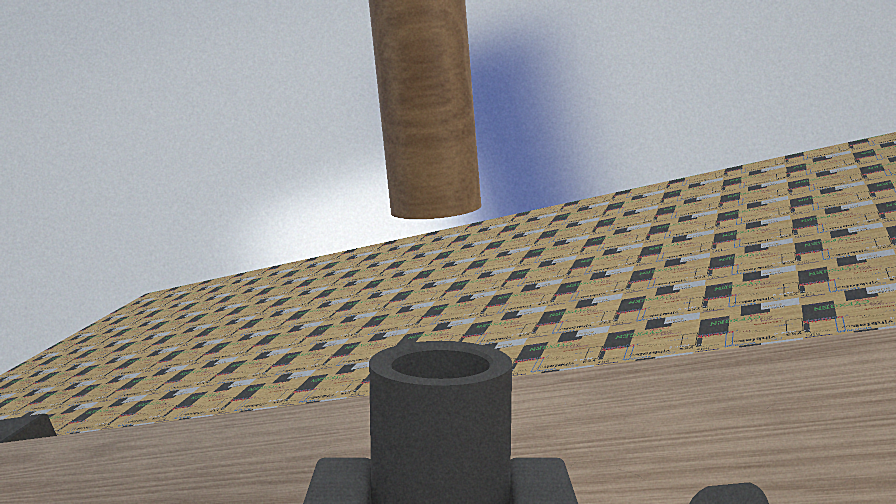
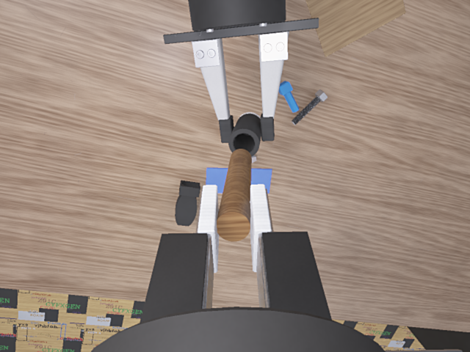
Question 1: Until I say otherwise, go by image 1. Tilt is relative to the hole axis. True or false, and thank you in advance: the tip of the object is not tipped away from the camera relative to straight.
False

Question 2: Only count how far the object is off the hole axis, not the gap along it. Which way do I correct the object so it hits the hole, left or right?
right

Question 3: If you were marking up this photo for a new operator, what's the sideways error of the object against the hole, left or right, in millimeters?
Left, 0.7 mm

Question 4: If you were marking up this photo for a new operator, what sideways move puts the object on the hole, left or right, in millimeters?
Right, 0.7 mm

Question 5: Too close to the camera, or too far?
Too far.

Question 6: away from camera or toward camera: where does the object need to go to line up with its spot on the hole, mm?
toward camera, 1.5 mm

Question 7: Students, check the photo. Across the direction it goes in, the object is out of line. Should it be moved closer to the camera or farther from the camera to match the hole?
Closer

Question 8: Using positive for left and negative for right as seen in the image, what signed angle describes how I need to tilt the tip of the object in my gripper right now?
5°

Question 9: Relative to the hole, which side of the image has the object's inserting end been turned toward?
Right
